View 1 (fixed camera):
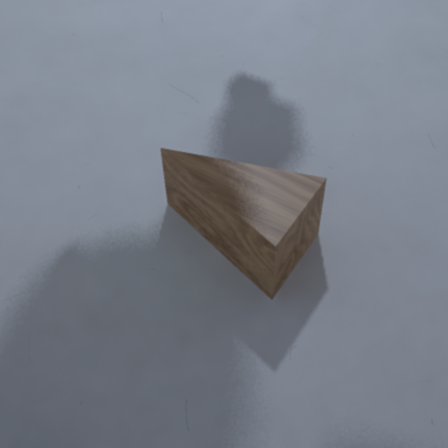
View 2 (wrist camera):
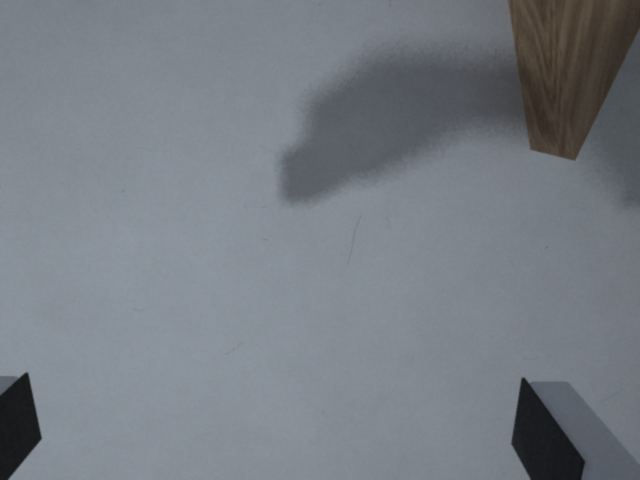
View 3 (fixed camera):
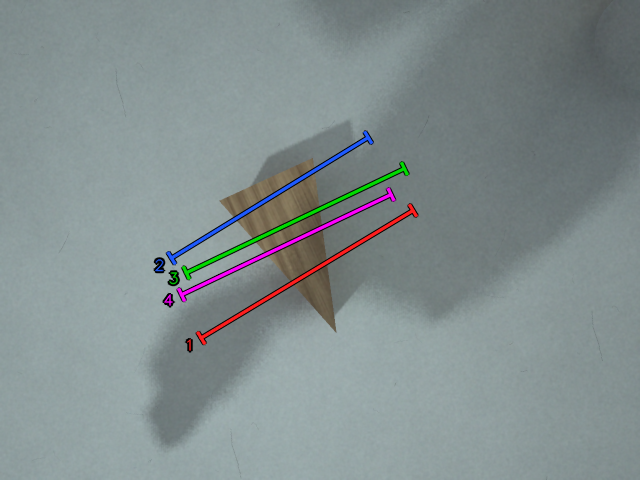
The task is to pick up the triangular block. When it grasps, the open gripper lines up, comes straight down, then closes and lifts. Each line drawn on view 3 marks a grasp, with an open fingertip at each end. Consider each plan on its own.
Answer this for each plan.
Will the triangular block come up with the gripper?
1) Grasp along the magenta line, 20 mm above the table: Yes.
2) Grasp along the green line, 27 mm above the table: Yes.
